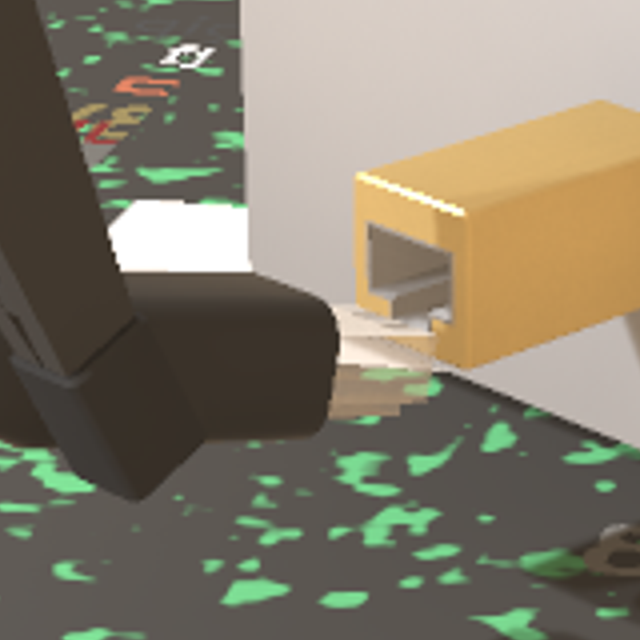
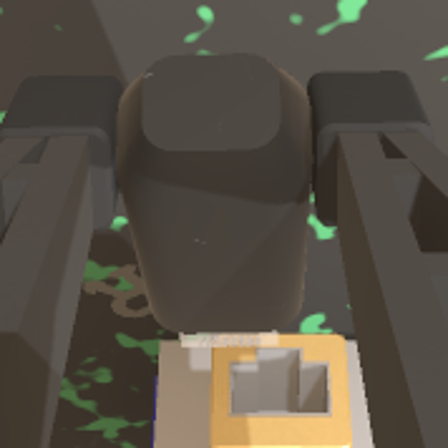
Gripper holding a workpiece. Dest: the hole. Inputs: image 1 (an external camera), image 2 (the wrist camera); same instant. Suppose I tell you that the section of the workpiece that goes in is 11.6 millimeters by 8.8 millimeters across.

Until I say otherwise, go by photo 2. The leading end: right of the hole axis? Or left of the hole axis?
left

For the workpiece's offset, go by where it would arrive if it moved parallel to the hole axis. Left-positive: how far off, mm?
6 mm

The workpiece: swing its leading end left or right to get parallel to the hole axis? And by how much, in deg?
left, 1°

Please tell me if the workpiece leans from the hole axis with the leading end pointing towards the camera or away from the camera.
away

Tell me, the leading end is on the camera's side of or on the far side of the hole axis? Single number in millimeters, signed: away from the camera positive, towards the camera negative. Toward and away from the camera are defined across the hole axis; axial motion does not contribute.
5

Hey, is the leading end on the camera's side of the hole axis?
no
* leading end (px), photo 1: [392, 353]
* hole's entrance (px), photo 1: [409, 272]
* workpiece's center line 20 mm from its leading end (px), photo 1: [238, 355]
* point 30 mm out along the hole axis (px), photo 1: [172, 351]
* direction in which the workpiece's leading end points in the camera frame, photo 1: [0.68, -0.08, 0.73]
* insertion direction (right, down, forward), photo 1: [0.72, -0.32, 0.62]
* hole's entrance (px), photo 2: [279, 388]
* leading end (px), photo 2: [229, 321]
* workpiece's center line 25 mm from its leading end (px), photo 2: [222, 241]
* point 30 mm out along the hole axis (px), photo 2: [283, 238]
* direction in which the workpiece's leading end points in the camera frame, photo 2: [0.03, 0.48, 0.88]
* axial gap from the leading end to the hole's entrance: 8 mm
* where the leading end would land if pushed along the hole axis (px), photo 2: [230, 356]
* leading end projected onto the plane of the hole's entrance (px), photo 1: [452, 333]
